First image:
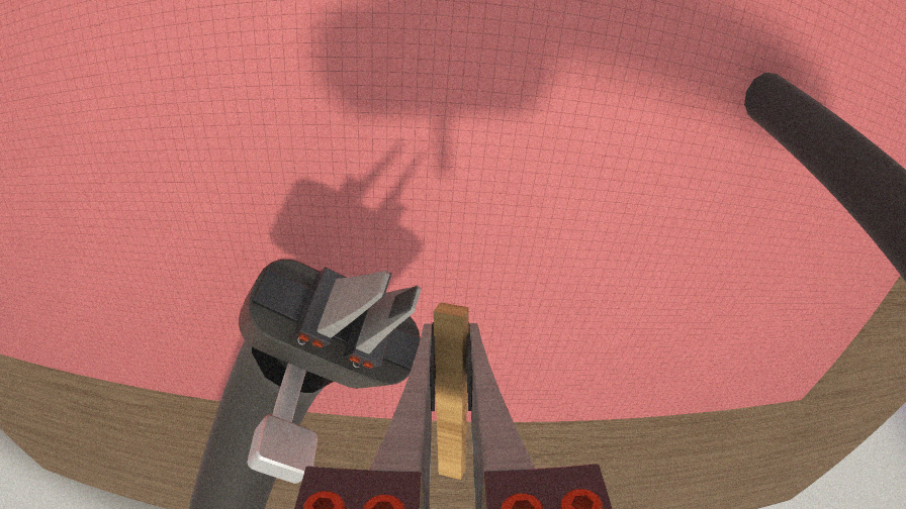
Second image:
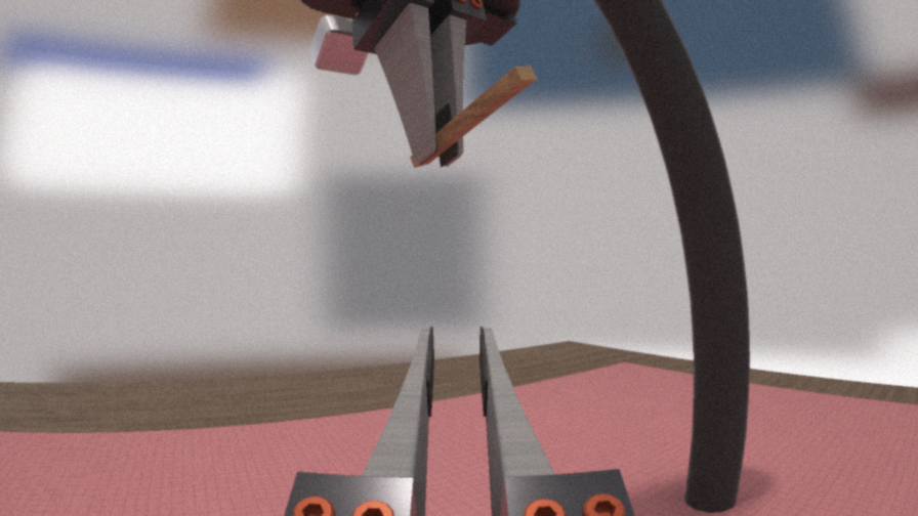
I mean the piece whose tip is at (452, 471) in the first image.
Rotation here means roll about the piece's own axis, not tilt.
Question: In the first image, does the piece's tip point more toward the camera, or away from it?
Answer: away
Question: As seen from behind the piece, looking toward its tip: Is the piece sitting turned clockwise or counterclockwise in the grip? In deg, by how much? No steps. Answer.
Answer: clockwise, 20 degrees
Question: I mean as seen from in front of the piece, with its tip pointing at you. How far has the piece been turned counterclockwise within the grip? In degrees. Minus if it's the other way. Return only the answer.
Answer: 20
